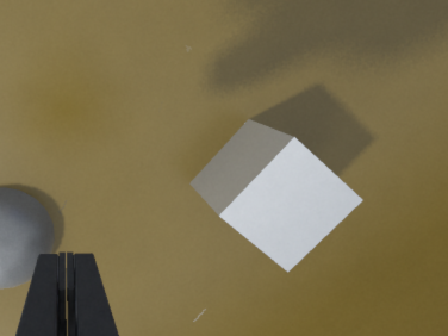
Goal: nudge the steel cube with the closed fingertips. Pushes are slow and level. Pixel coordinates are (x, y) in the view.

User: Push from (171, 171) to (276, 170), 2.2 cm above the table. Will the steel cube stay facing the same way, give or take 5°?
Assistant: No
